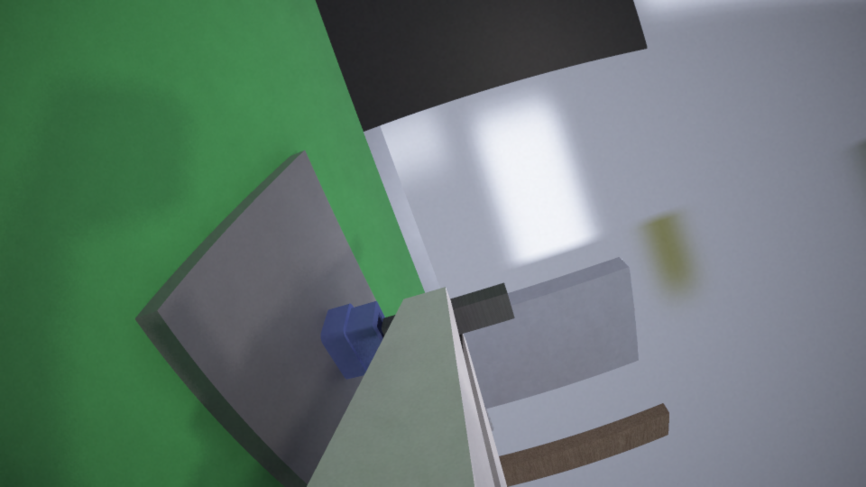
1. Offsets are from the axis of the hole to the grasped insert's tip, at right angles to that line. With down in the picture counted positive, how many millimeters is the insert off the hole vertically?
1.6 mm
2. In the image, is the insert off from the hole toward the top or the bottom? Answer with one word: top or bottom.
bottom
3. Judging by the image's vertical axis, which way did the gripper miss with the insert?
Down
